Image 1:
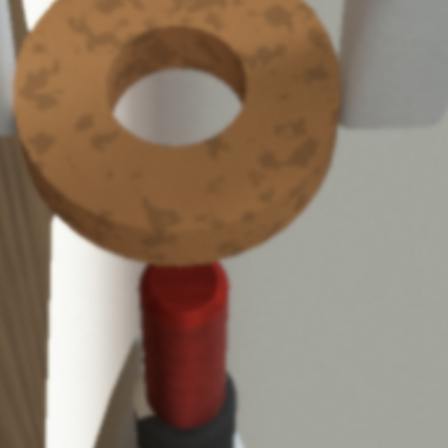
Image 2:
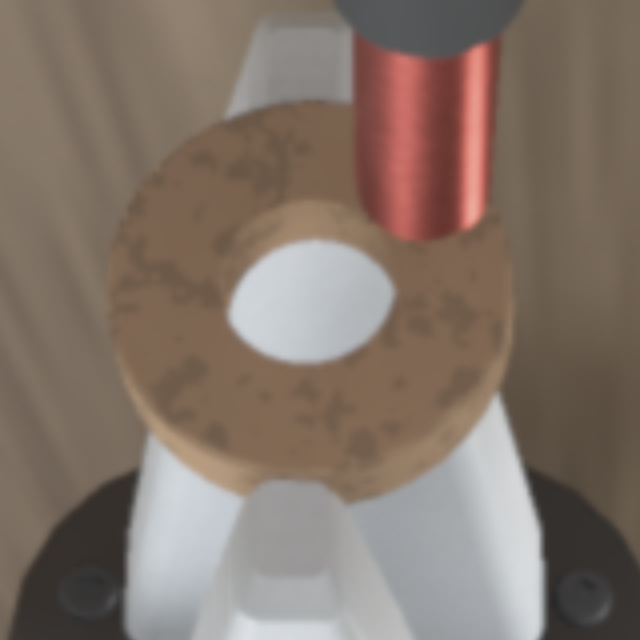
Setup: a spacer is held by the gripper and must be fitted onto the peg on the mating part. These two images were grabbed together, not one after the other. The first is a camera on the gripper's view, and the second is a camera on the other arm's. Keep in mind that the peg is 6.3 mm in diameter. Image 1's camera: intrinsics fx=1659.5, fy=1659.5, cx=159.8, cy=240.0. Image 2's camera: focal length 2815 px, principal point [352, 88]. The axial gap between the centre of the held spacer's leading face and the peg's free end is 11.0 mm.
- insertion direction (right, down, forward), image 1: [0.02, 0.49, 0.87]
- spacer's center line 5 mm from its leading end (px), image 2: [314, 318]
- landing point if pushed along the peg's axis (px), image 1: [180, 211]
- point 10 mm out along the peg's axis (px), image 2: [420, 276]
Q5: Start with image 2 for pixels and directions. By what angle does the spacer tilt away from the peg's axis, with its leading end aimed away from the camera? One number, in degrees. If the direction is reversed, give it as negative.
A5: -1.2
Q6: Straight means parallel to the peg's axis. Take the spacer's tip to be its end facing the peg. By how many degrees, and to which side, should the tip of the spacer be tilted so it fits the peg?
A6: 2.4° to the right
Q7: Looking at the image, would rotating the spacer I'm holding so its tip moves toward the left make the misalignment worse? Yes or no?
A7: Yes
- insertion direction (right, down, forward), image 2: [-0.01, -0.47, -0.88]
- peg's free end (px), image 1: [183, 281]
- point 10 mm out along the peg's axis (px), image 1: [182, 208]
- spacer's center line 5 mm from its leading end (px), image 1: [176, 84]
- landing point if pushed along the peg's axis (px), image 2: [302, 182]
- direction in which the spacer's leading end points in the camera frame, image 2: [-0.05, -0.45, -0.89]
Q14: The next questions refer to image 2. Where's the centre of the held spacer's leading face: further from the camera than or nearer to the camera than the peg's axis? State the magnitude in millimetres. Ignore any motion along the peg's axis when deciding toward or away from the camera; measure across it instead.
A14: further, 0.3 mm
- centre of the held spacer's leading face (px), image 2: [307, 280]
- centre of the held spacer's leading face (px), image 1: [178, 126]
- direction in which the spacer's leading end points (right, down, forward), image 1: [0.04, 0.45, 0.89]
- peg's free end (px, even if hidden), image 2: [422, 187]
